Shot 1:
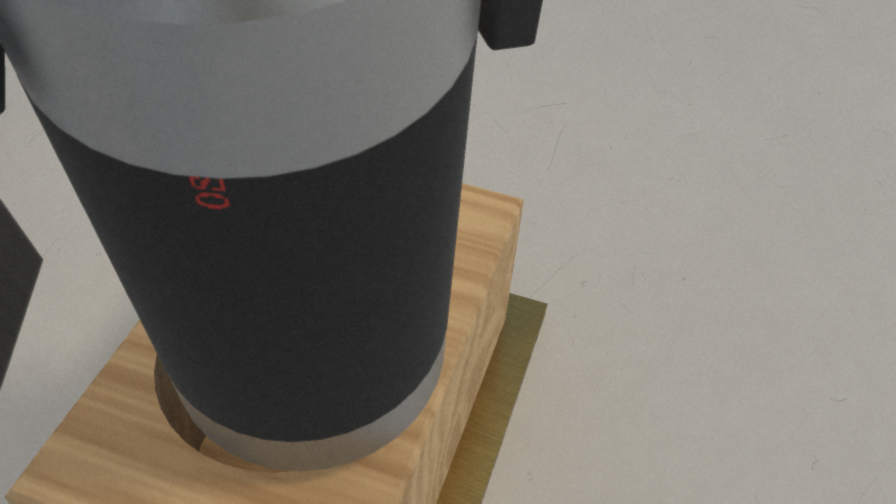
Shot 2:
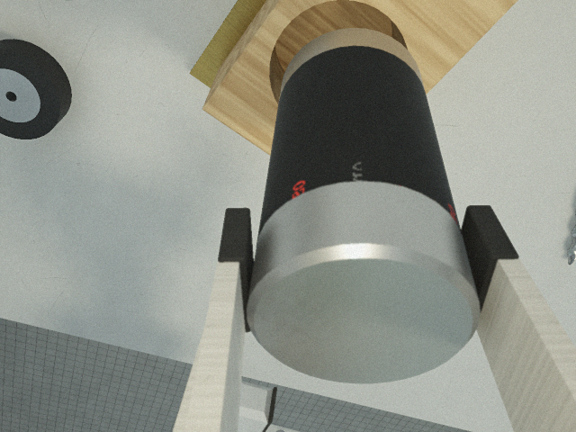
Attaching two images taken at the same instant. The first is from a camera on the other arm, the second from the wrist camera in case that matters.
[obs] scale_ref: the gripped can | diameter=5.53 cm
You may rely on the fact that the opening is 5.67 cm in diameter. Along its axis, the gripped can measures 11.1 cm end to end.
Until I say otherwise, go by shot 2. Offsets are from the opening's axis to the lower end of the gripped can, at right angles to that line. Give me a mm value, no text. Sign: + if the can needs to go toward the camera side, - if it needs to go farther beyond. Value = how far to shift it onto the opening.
6.1
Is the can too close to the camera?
No.
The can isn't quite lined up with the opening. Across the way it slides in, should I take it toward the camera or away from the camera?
toward
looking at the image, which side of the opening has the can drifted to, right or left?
right
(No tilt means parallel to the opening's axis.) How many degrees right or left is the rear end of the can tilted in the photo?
4° left.
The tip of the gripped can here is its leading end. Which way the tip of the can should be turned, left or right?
It should be turned to the left.
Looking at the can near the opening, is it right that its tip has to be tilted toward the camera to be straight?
No
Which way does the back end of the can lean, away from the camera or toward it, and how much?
Away from the camera, 8 degrees.
